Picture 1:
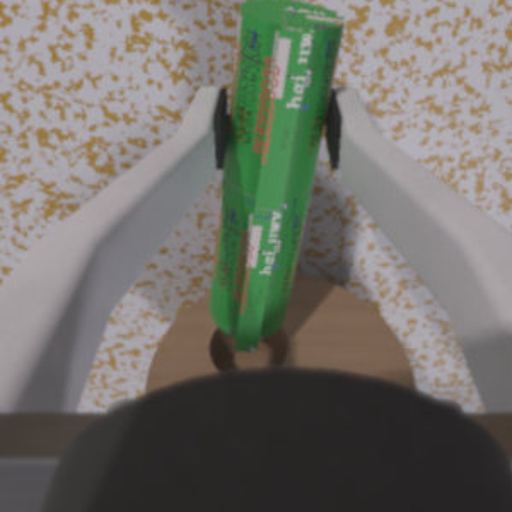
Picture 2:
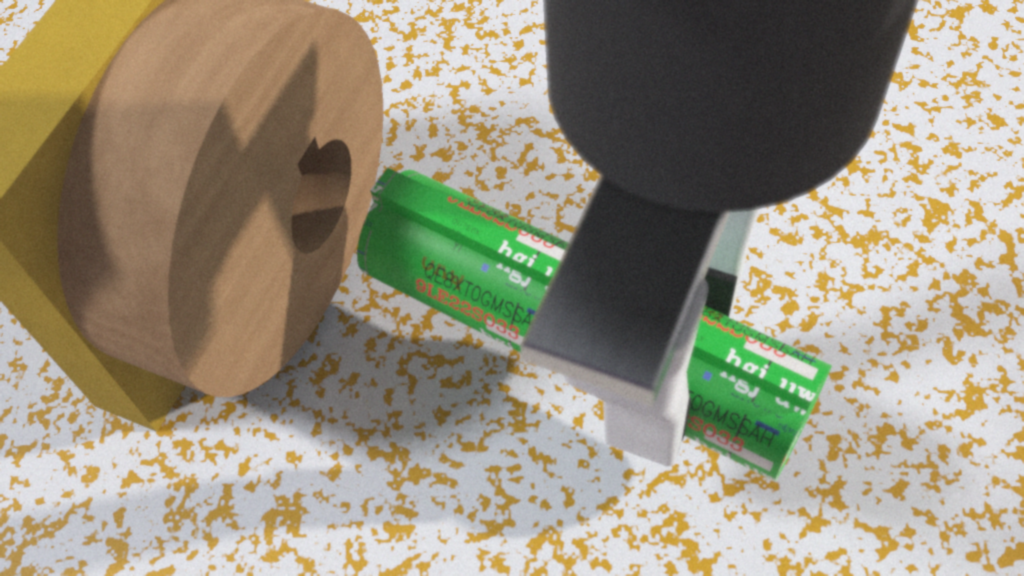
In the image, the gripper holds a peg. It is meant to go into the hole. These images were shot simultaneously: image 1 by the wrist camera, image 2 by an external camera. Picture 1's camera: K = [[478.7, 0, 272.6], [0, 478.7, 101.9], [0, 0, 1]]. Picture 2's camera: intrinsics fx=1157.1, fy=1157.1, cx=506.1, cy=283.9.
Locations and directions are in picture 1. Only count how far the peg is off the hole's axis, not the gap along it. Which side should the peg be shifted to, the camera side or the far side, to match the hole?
The camera side, 2 mm.

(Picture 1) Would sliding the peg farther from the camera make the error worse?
Yes

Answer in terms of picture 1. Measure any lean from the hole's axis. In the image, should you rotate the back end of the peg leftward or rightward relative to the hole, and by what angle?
Leftward, 7.6°

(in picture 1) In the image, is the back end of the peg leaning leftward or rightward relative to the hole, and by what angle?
Rightward, 7.6°

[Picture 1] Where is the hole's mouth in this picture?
(249, 344)

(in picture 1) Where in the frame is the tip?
(248, 305)

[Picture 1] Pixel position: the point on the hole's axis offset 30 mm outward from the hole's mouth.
(247, 291)

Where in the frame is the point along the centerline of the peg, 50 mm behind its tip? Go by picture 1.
(263, 204)

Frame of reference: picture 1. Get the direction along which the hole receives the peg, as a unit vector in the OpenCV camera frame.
[0.00, 0.90, 0.43]

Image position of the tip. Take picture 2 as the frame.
(390, 222)

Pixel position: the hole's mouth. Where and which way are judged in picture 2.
(322, 196)

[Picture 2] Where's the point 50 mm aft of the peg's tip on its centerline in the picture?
(551, 300)

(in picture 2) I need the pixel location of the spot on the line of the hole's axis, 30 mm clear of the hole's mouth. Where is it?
(421, 229)

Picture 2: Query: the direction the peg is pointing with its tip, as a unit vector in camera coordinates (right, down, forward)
[-0.86, -0.42, 0.30]

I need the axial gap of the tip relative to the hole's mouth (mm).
21 mm

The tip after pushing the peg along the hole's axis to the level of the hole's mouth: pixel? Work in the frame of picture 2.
(323, 200)

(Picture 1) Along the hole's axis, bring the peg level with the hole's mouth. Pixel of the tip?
(249, 341)

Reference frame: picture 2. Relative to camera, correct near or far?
Near

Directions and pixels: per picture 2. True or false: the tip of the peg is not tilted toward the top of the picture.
False

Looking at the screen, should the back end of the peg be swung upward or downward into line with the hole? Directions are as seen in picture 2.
upward

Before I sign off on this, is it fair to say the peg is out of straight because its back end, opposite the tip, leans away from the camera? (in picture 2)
No
